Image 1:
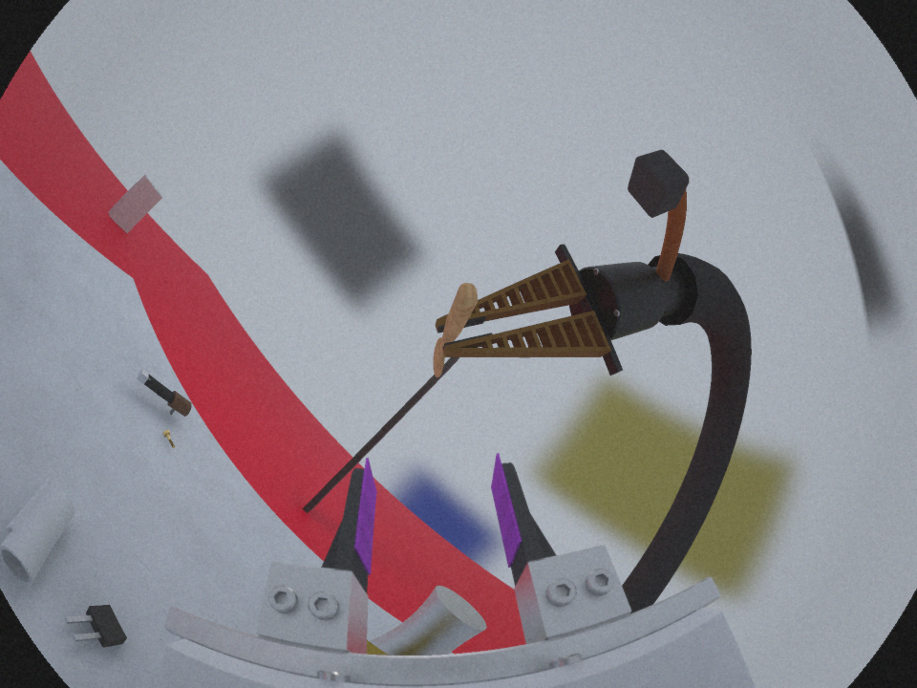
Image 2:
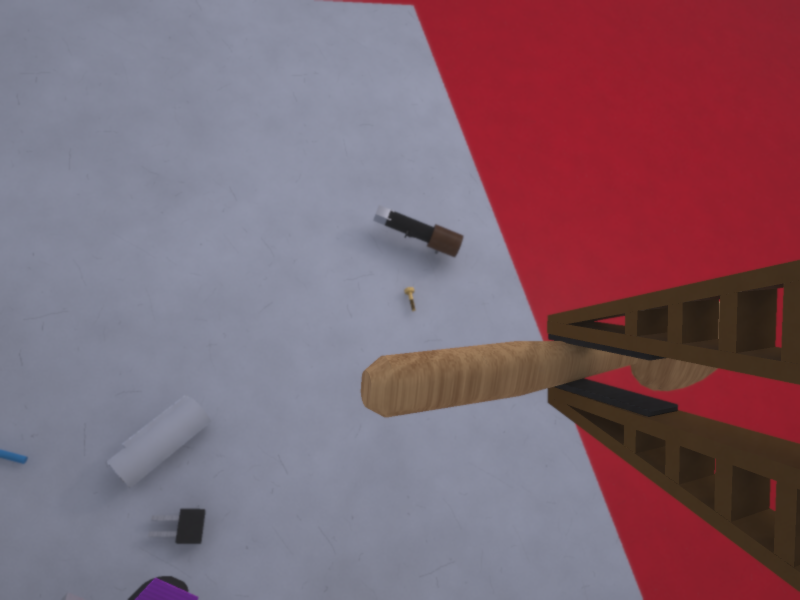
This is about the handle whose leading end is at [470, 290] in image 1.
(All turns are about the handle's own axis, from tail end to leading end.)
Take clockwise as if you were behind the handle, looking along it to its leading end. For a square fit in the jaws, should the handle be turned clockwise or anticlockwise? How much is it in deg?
15° clockwise
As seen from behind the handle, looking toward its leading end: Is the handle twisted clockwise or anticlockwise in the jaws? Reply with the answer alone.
Anticlockwise
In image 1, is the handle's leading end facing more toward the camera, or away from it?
Toward
